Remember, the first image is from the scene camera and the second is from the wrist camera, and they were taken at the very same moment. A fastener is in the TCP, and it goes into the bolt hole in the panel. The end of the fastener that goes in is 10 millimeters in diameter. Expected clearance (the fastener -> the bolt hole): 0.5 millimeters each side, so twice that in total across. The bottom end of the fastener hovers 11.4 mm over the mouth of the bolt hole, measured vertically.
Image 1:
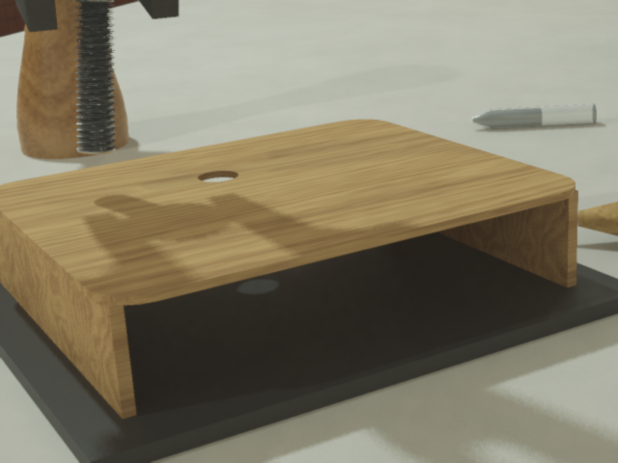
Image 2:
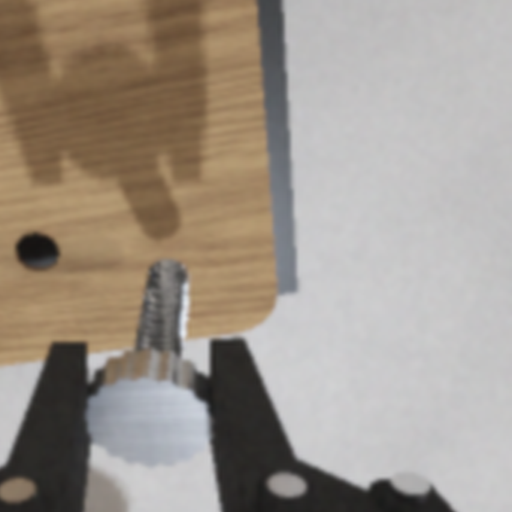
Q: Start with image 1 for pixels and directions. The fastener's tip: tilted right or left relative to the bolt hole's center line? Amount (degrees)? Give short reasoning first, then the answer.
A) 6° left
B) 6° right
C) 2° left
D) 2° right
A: Tip at (96, 151)
30 mm back along its center line: (94, 32)
If it were straight, that would be at (81, 33)
The difference has a component of 12.7 px right
At about 4.1 px/mm, that's 12.7 / 4.1 = 3.1 mm
Its back end leans asin(3.1 / 30) = 6° that way, so its tip points left
So: A

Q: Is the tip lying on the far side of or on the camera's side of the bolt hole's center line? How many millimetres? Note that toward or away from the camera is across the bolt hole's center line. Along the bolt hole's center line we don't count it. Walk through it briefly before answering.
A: Image 1: tip at (96, 151), bolt hole at (218, 176)
Image 2: tip at (168, 275), bolt hole at (37, 252)
Let g be the gap along the axis, d the offset away from image 1's camera, and s the offset to the right in image 1
s ≈ -30.7 mm
In image 1 it looks 8.8 mm out along the axis: 0.96 g + 0.26 d + 0.01 s = 8.8
In image 2 it looks -1.5 mm out along the axis: 0.53 g + 0.85 d + 0.06 s = -1.5
Solving: g = 11.3 mm, d = -6.6 mm
So: 6.6 mm to the camera's side

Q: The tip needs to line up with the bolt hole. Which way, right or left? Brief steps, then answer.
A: Tip at (96, 151), bolt hole at (218, 176)
Gap along the axis ≈ 11.4 mm
Pushed straight in, it lands at (101, 194)
Its miss has a component of 117.7 px left
Scale that way ≈ 3.83 px/mm
Offset = 117.7 / 3.83 = 30.7 mm
So: Right

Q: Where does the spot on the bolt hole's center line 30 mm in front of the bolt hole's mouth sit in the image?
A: (208, 64)

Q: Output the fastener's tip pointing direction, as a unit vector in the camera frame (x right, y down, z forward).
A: [-0.03, 0.97, 0.24]

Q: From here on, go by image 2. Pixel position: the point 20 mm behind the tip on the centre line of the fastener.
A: (160, 332)

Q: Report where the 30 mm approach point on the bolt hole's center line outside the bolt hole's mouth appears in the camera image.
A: (21, 327)

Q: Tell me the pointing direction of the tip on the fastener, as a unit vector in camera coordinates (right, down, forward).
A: [0.11, -0.64, 0.76]

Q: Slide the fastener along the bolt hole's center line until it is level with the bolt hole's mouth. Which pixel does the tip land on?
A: (166, 249)

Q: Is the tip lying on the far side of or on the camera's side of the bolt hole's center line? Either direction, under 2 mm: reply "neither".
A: Camera's side

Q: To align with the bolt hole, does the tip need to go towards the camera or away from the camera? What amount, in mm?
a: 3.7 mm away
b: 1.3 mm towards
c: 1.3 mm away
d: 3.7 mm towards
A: a
